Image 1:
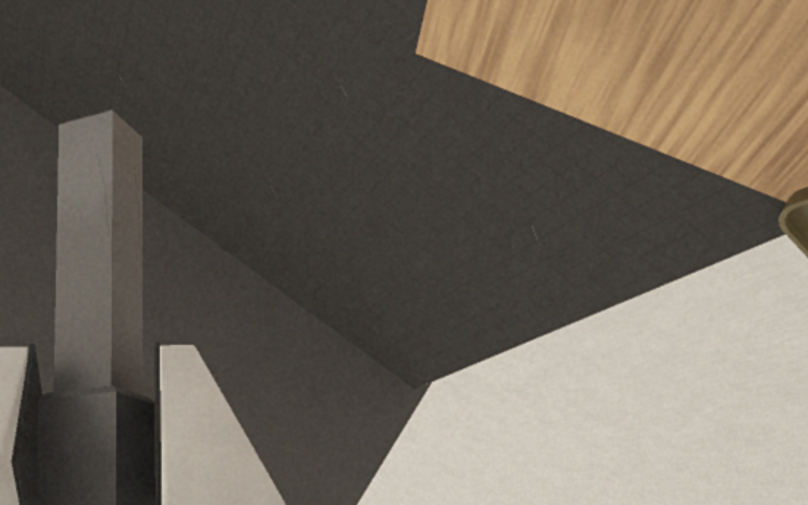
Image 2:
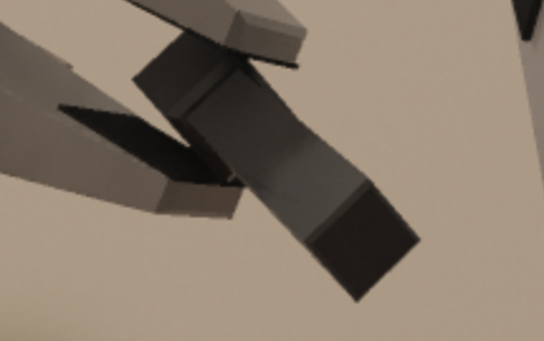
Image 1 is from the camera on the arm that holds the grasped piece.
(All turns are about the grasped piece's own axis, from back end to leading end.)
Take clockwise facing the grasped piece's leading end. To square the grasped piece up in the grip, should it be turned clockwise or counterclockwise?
Counterclockwise
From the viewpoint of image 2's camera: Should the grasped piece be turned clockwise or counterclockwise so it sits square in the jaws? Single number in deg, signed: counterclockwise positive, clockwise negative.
27
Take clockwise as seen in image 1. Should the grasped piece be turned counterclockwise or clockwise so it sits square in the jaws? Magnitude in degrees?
27° clockwise
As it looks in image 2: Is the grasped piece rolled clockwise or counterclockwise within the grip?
Clockwise
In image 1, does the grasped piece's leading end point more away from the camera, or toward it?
Away
